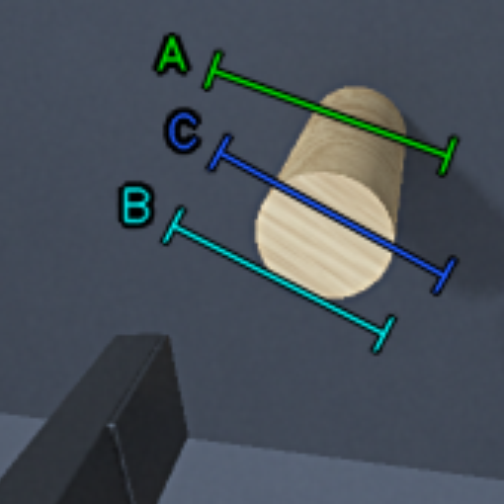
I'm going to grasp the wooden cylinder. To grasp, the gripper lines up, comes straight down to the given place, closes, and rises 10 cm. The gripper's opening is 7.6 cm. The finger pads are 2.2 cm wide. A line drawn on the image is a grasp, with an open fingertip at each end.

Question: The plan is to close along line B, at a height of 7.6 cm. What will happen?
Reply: The fingers miss it, and close on air.
